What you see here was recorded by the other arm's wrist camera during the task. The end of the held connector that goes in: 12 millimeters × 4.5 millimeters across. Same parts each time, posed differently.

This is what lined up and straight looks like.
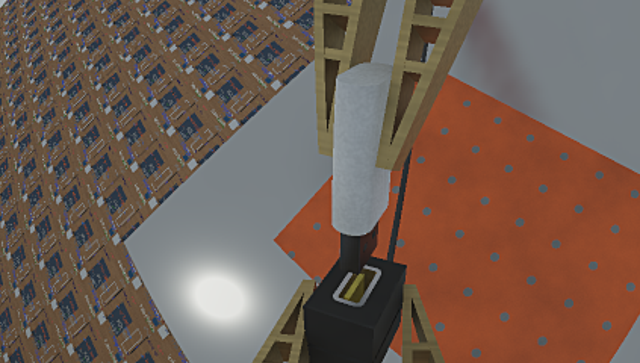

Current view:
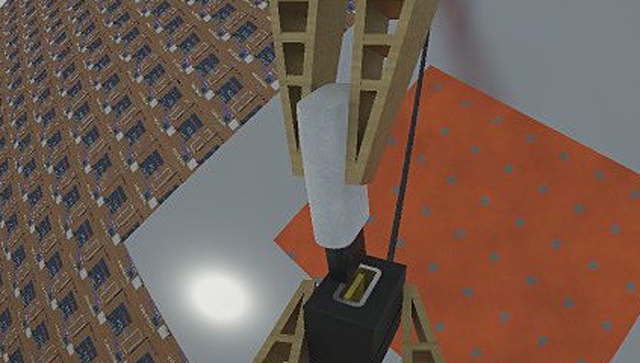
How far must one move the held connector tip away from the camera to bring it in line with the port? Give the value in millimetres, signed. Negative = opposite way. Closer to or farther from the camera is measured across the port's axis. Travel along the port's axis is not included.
-2.9

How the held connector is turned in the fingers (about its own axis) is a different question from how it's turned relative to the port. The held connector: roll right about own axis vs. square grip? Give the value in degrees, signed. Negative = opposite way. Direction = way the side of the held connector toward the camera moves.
0

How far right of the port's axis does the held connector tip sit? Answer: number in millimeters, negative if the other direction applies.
-2.3
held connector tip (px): [348, 267]

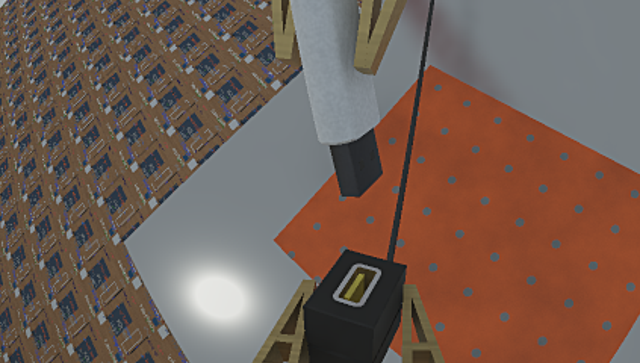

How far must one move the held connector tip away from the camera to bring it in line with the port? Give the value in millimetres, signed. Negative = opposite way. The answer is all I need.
-1.6

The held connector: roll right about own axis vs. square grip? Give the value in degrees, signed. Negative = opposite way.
-14

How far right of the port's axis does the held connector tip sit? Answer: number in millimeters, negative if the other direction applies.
0.2
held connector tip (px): [363, 185]

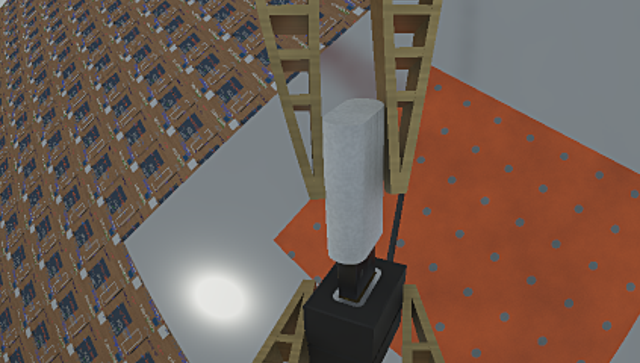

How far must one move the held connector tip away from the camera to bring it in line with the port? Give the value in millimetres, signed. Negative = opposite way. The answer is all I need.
-0.1

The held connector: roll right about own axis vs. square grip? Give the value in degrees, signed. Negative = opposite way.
-31

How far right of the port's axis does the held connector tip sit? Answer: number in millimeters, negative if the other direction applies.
-0.2
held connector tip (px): [357, 283]

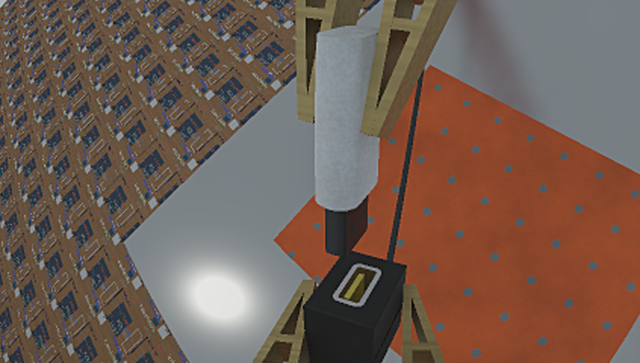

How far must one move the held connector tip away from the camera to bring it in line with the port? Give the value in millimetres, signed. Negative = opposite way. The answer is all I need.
5.0

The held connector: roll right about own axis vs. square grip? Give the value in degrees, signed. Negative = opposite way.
0

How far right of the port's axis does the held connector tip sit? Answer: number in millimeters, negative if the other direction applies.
-2.7
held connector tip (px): [347, 241]

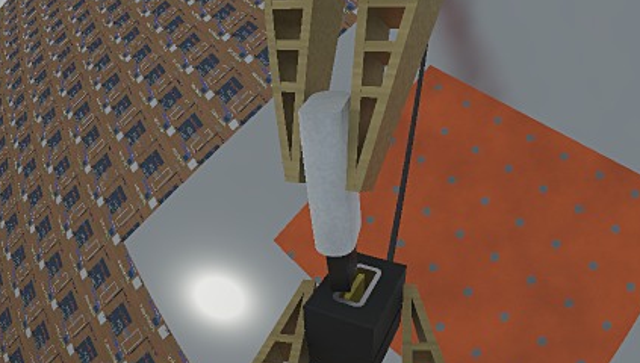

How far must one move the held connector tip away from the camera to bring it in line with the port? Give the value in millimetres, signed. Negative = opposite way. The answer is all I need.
-1.1

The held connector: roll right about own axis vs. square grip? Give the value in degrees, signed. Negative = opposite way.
14

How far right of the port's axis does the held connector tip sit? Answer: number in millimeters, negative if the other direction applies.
-3.1
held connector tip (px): [345, 276]

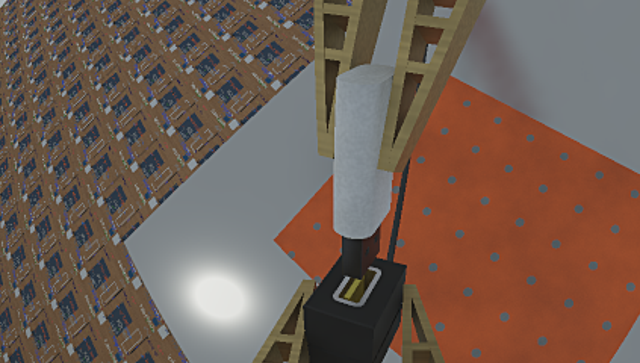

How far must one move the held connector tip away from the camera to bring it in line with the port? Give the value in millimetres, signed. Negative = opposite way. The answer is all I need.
2.1

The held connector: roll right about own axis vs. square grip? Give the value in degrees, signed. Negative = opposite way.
0

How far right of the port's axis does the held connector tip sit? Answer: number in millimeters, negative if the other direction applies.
0.5
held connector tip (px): [361, 263]

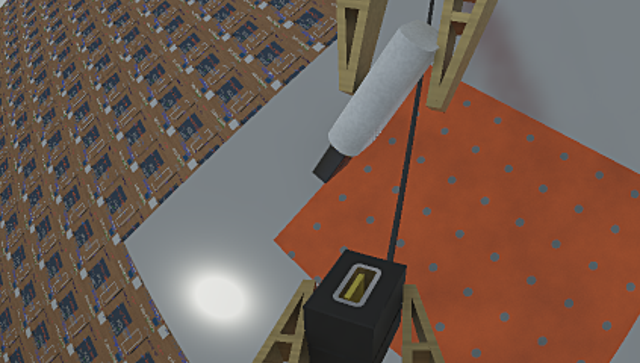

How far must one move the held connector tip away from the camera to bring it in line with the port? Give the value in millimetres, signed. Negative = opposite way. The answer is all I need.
-21.5

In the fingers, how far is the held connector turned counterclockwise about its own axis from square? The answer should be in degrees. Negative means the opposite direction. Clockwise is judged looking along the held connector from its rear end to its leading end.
-4

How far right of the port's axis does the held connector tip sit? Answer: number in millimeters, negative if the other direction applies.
-7.5
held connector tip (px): [330, 168]
